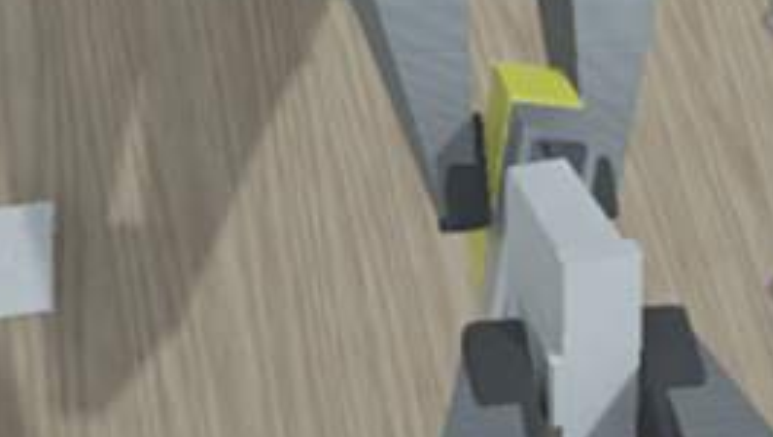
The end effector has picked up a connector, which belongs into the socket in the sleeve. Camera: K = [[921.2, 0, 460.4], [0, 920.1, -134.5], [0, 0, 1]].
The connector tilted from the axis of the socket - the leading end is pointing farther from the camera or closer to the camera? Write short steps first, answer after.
If it were straight, the connector would be seen about 33° from end-on
It's seen about 41° from end-on
Its rear end leans 41 - 33 = 8° farther from the camera, so its leading end points closer to the camera
=> closer
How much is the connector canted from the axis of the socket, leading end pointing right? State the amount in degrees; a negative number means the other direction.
-6
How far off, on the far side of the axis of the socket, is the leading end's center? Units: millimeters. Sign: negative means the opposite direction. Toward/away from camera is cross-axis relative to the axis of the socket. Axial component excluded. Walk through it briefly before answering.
Leading end at x=535, y=262, socket at x=544, y=234
Gap along the axis ≈ 13.7 mm
Pushed straight in, it lands at x=513, y=200
Its miss has a component of 43.6 px closer to the camera
Scale that way ≈ 7.58 px/mm
Offset = 43.6 / 7.58 = 5.8 mm
=> -5.8
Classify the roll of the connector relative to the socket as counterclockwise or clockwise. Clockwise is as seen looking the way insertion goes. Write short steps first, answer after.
Across its leading end, its midline runs from x=505, y=268 to x=565, y=257
Matched to the socket, that would run from x=506, y=263 to x=564, y=262
So it's rolled about 11° counterclockwise
=> counterclockwise
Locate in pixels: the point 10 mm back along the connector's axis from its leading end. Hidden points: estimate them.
x=570, y=327
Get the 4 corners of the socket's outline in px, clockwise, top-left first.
x=532, y=137, x=589, y=142, x=556, y=328, x=500, y=324
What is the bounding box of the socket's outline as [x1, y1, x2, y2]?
[500, 137, 589, 328]
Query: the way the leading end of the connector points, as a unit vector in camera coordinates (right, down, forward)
[-0.26, -0.21, 0.94]
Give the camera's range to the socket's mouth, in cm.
12.2 cm
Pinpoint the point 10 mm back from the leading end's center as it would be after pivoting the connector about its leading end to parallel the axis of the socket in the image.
x=556, y=320
